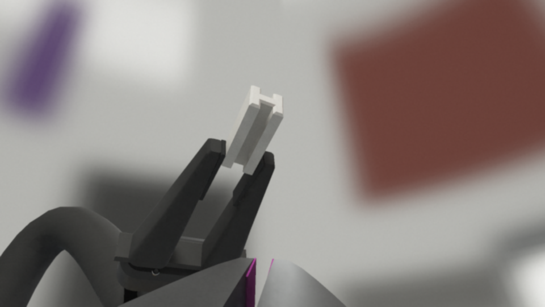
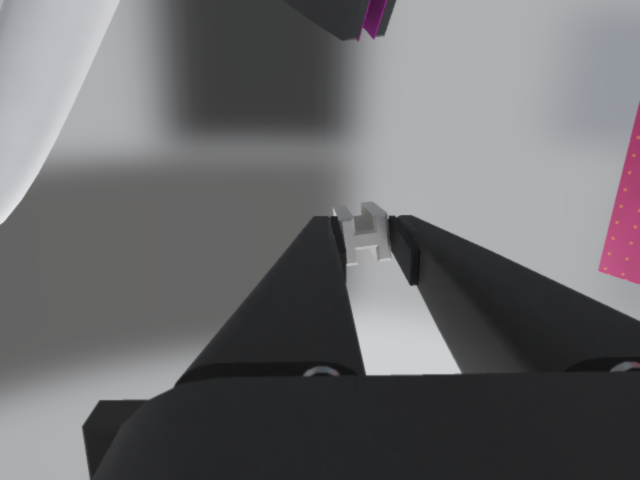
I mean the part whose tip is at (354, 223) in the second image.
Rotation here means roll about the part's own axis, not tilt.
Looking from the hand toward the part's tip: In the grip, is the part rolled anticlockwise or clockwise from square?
Anticlockwise
